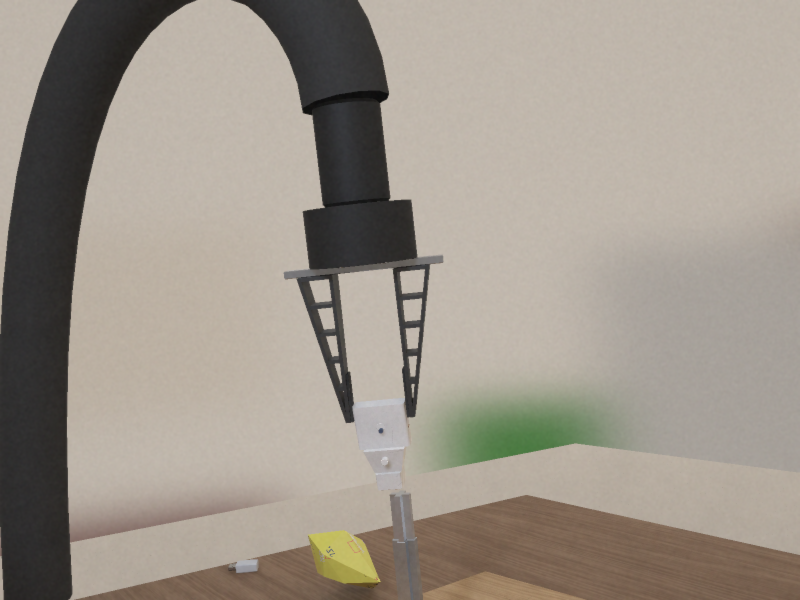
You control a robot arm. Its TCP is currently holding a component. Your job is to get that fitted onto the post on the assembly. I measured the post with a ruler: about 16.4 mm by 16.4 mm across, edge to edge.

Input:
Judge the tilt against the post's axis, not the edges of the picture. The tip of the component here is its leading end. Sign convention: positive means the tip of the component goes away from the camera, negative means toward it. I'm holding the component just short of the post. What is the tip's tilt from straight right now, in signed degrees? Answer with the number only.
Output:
10
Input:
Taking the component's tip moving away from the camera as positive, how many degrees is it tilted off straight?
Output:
10°
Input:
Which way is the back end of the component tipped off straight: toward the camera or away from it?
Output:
The back end is tipped toward the camera.
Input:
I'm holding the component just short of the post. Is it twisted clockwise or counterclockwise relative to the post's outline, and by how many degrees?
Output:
Counterclockwise, 9 degrees.
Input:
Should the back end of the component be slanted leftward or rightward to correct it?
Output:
It should be slanted rightward.
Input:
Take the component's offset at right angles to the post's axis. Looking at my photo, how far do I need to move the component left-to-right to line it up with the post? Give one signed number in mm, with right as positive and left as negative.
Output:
+5.5 mm
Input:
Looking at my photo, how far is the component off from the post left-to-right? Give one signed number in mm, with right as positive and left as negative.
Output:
-5.5 mm
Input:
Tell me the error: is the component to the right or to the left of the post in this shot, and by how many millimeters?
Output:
To the left, 5.5 millimeters
